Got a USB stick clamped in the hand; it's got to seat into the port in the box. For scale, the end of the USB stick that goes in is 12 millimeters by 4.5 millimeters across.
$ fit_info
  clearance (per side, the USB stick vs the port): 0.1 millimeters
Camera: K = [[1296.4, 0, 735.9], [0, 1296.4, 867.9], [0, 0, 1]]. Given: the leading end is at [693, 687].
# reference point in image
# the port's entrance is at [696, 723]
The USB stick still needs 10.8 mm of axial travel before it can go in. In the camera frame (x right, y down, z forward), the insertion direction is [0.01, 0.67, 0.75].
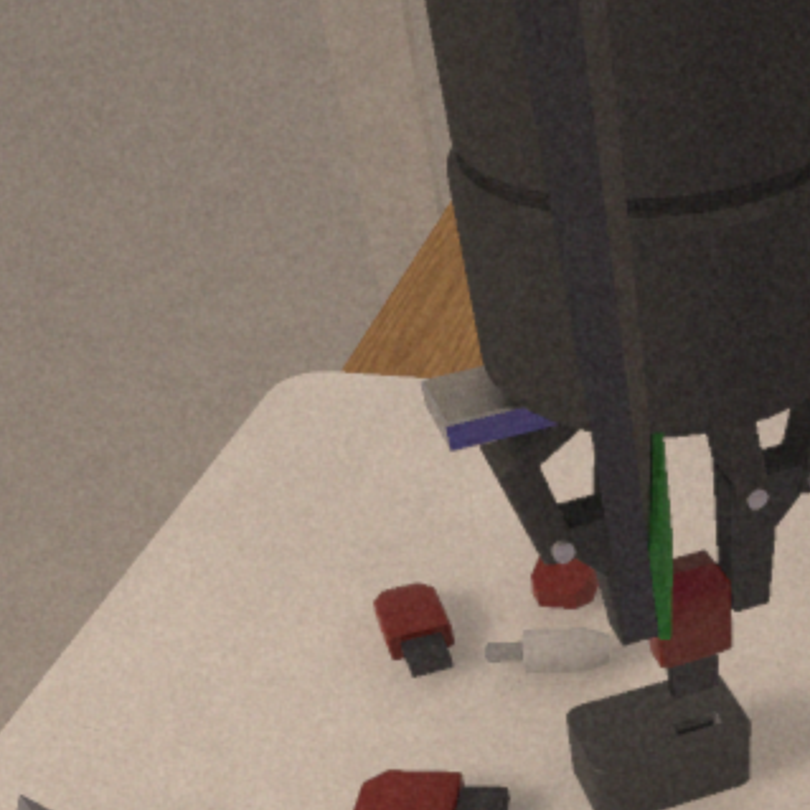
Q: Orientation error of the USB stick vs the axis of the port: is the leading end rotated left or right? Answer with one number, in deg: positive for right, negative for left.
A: 1
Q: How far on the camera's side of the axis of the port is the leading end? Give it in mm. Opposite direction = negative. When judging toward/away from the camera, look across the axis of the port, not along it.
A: -1.1
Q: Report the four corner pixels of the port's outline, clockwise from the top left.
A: [670, 724], [715, 711], [722, 722], [677, 735]
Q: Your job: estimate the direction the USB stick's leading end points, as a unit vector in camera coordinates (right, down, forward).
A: [0.02, 0.65, 0.76]
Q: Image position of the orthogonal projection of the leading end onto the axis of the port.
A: [695, 690]
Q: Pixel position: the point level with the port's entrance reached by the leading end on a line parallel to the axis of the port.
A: [695, 720]
